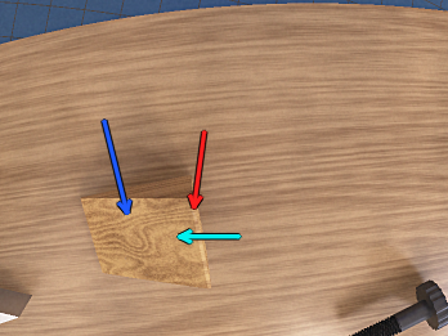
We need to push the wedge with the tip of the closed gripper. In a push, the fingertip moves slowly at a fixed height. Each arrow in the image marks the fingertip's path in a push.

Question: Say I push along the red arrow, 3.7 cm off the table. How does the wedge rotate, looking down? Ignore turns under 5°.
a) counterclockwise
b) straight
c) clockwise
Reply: c
